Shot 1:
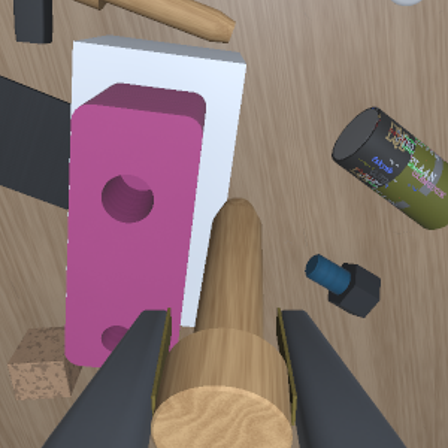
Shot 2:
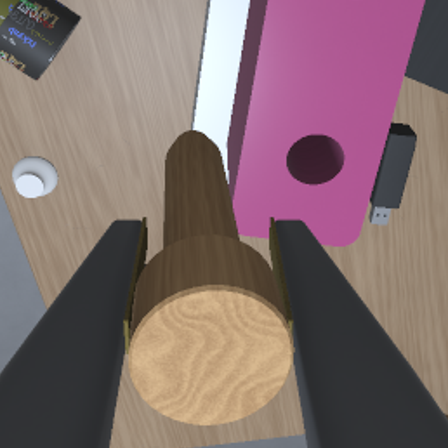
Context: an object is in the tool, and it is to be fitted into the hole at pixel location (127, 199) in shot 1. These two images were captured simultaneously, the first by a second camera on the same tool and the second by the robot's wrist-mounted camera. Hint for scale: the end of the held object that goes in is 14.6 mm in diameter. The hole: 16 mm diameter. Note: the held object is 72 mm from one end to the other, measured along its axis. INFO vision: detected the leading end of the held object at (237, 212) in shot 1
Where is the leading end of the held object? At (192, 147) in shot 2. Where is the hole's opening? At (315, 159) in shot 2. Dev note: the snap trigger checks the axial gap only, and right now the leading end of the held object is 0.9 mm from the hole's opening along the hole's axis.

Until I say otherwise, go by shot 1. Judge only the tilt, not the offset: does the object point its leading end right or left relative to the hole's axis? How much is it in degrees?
right, 3°

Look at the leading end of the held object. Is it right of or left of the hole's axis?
right

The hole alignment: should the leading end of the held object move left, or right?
left

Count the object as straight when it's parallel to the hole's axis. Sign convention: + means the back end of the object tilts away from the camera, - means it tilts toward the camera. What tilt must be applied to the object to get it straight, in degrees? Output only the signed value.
-7

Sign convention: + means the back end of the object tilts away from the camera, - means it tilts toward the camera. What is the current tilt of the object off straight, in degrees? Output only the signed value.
+7

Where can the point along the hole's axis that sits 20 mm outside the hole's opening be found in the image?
(113, 228)

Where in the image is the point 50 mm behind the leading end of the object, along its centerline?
(228, 335)

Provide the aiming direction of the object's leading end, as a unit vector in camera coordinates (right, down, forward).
[0.07, -0.42, 0.91]

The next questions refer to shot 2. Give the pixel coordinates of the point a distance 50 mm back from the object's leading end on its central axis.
(203, 261)

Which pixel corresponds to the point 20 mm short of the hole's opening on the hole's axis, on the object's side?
(329, 204)

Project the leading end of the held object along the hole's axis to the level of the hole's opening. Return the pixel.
(192, 146)

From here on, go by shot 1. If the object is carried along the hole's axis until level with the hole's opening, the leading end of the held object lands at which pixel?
(237, 210)

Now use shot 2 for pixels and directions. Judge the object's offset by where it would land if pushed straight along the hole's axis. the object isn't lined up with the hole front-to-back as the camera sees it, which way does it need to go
back, away from the camera

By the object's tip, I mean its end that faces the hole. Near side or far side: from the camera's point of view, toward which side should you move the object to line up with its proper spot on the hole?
Far side

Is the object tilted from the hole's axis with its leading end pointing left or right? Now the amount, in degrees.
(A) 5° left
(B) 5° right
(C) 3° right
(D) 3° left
A
